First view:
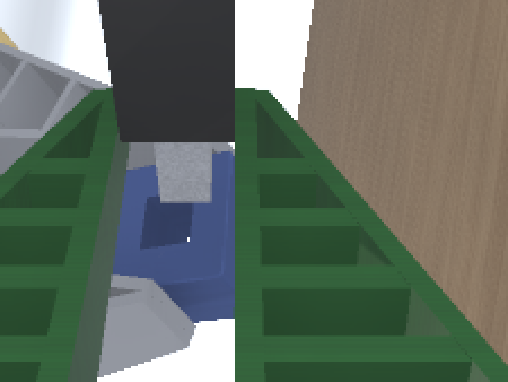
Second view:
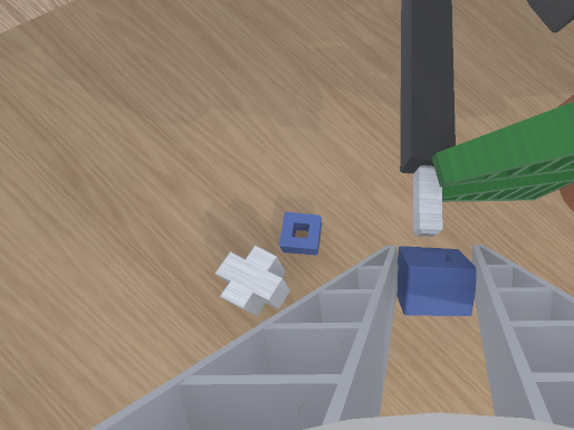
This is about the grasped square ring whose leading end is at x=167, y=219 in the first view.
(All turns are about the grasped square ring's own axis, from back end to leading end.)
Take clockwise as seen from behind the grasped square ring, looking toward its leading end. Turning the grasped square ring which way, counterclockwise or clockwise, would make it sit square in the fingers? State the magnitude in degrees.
Counterclockwise, 13.5°
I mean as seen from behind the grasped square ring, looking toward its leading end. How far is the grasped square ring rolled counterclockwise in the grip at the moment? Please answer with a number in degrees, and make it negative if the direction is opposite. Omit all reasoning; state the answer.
-13.5
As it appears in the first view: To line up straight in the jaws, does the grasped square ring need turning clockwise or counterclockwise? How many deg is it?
Clockwise, 13.5°
